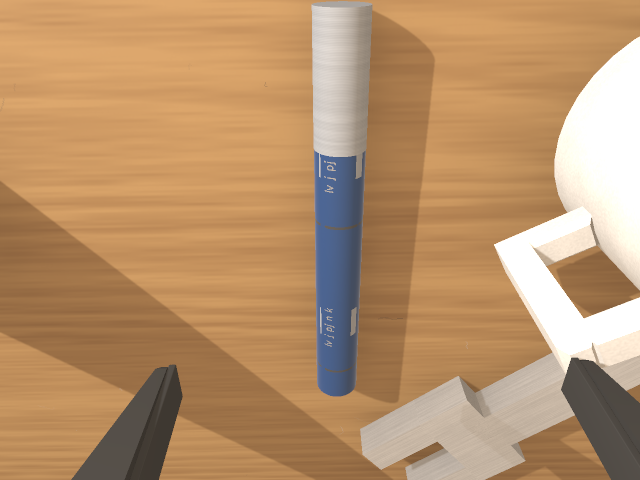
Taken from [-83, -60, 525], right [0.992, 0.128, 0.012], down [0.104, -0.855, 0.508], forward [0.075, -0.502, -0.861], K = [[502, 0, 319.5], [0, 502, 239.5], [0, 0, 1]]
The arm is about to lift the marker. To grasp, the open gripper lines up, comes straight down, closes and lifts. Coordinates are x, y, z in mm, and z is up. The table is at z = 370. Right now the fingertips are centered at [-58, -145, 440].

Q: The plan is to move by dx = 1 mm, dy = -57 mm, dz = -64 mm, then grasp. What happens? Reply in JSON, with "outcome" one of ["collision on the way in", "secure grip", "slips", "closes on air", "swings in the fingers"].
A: {"outcome": "secure grip"}

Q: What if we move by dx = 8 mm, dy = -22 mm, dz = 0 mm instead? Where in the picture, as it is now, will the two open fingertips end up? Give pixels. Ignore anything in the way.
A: [211, 442] and [563, 436]
